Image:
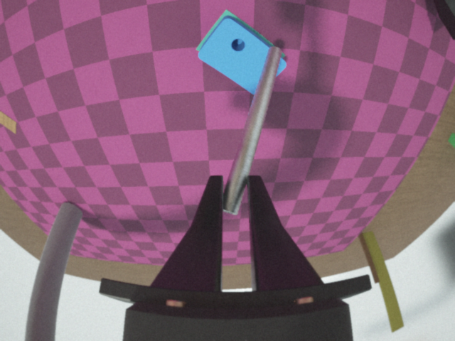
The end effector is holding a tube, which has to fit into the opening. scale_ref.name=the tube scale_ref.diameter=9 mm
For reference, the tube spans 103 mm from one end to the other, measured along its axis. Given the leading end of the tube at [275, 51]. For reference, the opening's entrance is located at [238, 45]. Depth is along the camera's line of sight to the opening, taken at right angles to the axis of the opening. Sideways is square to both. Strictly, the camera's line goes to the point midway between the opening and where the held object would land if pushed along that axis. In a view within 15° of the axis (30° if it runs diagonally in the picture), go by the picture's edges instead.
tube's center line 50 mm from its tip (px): [257, 112]
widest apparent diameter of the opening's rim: 14 px
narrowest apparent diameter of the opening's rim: 12 px
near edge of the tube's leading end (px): [272, 46]
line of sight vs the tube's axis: 40.9 deg
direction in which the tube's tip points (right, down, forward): [0.30, -0.92, 0.25]
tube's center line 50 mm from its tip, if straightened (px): [296, 82]
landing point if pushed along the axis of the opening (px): [269, 43]
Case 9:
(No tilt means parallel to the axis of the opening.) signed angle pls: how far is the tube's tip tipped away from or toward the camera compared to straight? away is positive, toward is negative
-16.5°
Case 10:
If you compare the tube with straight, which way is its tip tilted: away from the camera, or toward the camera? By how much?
Toward the camera, 16.5 degrees
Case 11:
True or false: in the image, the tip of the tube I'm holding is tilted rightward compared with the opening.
True
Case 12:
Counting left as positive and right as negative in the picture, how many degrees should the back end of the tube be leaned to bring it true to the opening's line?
-27.1°
